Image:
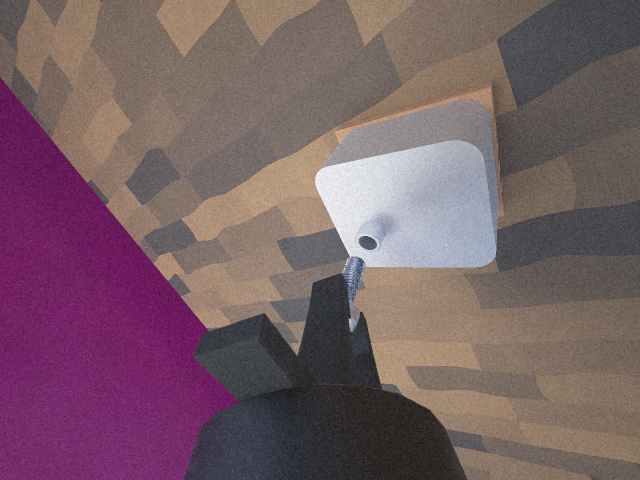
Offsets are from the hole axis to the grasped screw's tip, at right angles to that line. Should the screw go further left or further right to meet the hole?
right

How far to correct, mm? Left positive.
-1.0 mm

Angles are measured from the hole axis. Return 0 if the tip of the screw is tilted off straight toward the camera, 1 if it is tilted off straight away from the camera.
1
